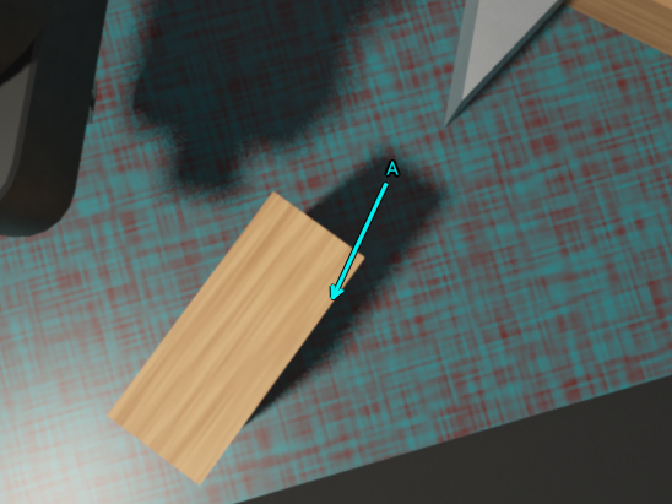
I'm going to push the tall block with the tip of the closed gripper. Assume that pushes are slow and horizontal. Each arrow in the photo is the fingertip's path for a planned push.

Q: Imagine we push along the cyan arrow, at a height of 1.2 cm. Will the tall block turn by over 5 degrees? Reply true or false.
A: true
